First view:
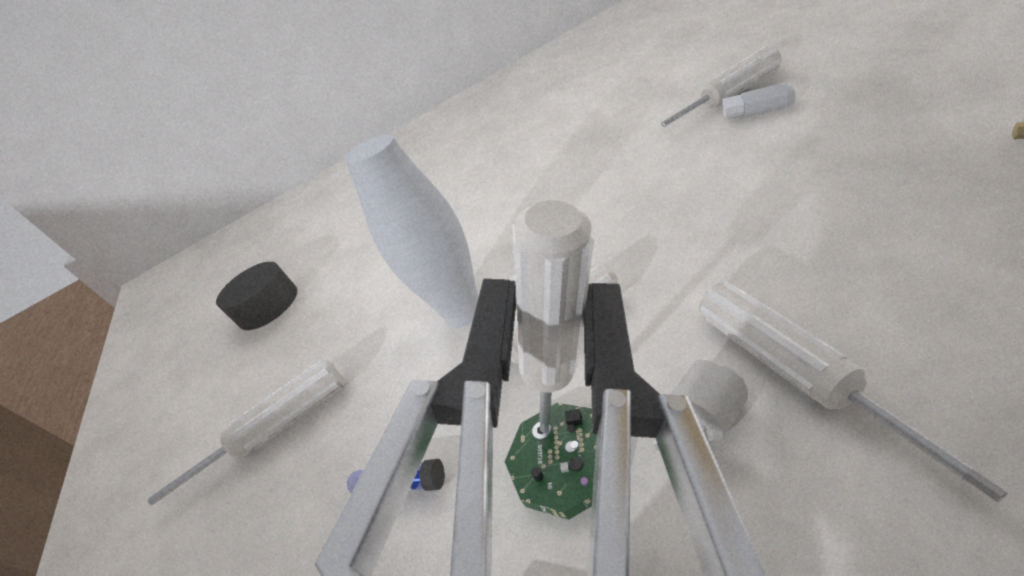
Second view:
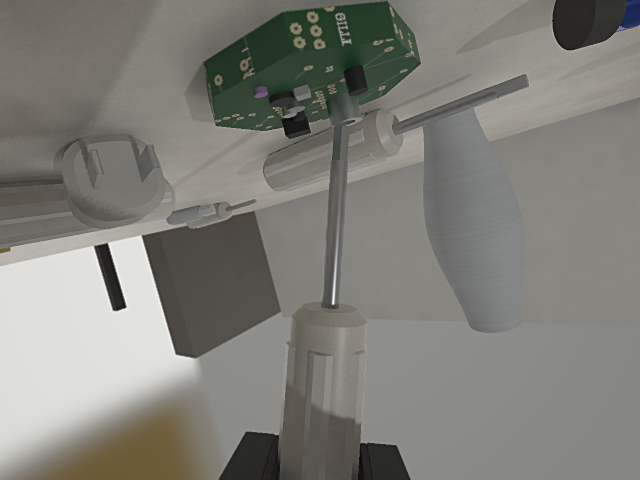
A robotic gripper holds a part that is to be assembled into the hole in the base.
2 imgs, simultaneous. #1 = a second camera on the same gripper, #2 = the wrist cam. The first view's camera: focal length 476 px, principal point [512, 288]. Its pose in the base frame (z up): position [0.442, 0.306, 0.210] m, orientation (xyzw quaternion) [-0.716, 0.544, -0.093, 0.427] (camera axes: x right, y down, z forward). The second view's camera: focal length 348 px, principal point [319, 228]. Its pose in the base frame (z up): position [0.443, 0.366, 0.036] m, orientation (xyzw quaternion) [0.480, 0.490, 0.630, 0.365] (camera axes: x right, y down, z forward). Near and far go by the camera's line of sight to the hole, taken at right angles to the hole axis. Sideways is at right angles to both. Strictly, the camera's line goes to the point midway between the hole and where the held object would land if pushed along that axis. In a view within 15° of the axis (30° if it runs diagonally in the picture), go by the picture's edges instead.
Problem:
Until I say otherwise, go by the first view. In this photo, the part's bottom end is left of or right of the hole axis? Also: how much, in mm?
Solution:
Right, 1.5 mm
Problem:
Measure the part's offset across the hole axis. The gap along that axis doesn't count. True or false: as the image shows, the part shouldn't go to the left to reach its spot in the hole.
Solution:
False
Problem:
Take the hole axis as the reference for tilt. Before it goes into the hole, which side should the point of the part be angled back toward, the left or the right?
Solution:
It should be angled back toward the right.
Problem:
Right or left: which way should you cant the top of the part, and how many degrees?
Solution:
Left, 12.8 degrees
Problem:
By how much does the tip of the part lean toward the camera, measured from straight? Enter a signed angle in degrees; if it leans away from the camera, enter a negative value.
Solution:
-14.2°
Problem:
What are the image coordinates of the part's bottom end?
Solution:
[544, 428]
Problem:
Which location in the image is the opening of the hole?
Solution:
[541, 429]
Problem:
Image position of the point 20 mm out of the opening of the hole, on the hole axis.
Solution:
[528, 406]
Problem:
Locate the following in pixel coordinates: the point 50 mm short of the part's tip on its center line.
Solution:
[546, 374]
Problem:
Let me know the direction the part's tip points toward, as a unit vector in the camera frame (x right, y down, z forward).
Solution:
[0.03, 0.66, 0.75]
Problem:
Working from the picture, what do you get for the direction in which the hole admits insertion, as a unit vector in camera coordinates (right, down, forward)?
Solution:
[0.33, 0.71, 0.62]
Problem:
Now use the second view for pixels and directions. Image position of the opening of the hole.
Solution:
[347, 123]
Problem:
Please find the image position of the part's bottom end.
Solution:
[341, 127]
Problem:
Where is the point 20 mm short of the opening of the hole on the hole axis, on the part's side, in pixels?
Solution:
[363, 190]
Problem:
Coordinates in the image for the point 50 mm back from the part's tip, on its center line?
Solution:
[330, 301]
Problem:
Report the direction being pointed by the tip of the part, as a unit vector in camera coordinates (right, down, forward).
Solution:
[0.07, -1.00, 0.03]
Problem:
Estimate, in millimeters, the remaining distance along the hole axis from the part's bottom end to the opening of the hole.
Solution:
0.8 mm
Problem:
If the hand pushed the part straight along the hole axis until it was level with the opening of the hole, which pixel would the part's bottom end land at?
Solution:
[341, 124]
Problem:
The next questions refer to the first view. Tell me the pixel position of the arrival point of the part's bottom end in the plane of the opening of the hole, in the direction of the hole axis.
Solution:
[545, 429]
